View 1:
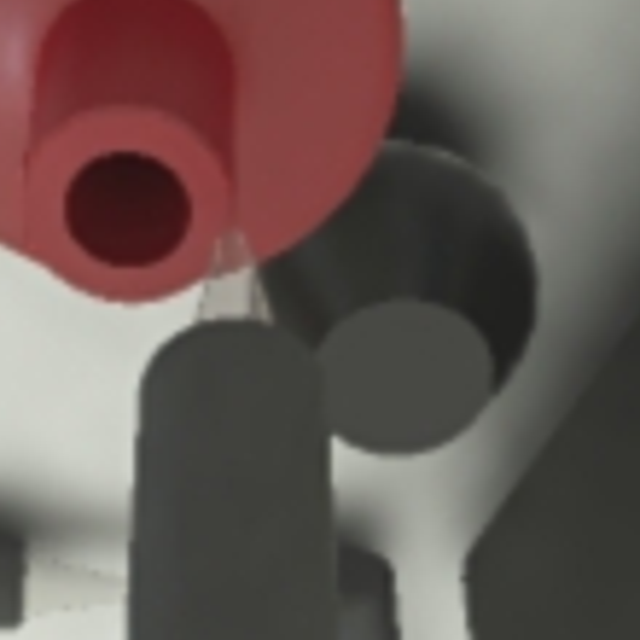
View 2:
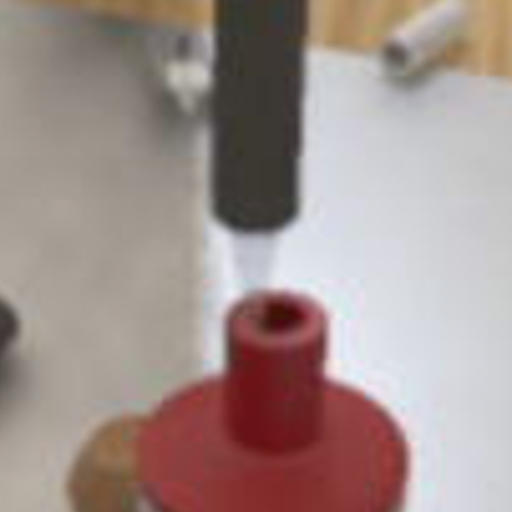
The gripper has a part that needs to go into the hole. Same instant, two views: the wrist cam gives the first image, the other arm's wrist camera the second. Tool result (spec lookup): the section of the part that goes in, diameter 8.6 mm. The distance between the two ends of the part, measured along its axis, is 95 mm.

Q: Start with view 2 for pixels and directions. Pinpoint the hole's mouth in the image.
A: (277, 316)
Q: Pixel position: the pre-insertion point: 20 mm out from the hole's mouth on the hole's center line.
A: (281, 206)
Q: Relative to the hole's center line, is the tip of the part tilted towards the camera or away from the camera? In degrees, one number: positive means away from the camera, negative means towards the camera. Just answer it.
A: 0
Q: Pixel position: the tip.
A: (252, 330)
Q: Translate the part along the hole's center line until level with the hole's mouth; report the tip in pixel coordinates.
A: (252, 342)
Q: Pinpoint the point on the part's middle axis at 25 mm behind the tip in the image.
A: (256, 188)
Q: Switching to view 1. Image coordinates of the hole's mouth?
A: (127, 211)
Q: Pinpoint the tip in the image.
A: (232, 239)
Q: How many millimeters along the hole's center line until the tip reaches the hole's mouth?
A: 2.2 mm
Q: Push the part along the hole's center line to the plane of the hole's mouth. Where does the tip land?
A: (232, 224)
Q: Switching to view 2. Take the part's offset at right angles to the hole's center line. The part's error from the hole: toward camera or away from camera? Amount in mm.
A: Toward camera, 7.2 mm.
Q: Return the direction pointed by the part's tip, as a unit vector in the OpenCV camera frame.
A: [-0.03, 0.82, 0.57]
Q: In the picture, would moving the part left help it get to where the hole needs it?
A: No
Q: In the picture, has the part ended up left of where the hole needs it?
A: Yes
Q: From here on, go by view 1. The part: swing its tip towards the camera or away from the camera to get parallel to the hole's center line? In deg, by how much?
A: 0 degrees
